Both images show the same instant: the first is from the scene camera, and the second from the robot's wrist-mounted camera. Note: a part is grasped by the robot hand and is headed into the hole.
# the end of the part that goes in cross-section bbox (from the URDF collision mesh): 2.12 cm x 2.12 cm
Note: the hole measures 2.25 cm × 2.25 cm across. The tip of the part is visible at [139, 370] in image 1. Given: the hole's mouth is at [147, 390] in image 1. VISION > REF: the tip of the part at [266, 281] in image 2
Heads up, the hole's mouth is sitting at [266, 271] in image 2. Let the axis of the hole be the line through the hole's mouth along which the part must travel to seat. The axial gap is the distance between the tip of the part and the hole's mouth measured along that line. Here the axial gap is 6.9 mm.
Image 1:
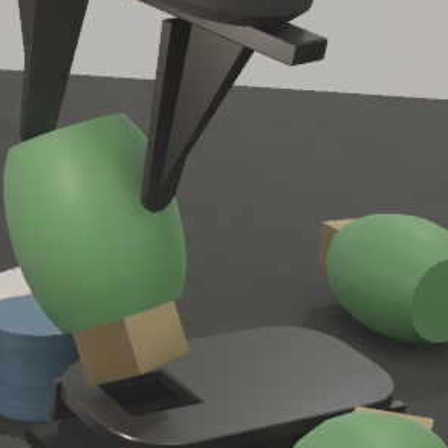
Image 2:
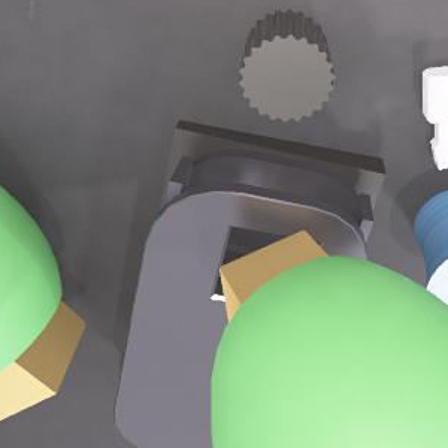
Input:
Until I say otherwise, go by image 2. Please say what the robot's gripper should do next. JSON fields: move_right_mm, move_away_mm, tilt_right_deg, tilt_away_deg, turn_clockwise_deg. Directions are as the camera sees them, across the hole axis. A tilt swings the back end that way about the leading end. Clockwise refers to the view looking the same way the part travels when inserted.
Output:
{"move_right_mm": -0.5, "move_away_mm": 3.3, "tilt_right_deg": -30, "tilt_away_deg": 7, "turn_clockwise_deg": 19}
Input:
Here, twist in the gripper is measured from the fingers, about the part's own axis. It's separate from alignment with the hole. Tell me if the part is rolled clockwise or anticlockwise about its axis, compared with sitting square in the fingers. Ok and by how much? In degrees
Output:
0 degrees
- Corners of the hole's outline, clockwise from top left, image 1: [94, 380], [161, 368], [202, 401], [133, 415]
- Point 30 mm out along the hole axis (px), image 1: [158, 292]
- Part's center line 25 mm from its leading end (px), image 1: [113, 284]
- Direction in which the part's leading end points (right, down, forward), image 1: [0.30, 0.95, -0.10]
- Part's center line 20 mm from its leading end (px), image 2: [306, 337]
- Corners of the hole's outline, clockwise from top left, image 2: [231, 228], [320, 244], [298, 309], [213, 297]
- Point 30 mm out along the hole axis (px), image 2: [250, 379]
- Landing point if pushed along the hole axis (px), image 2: [269, 261]
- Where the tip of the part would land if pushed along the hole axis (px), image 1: [137, 392]
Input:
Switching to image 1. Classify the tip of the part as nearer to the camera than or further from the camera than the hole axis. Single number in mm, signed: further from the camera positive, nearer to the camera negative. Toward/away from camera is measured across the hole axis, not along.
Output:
-2
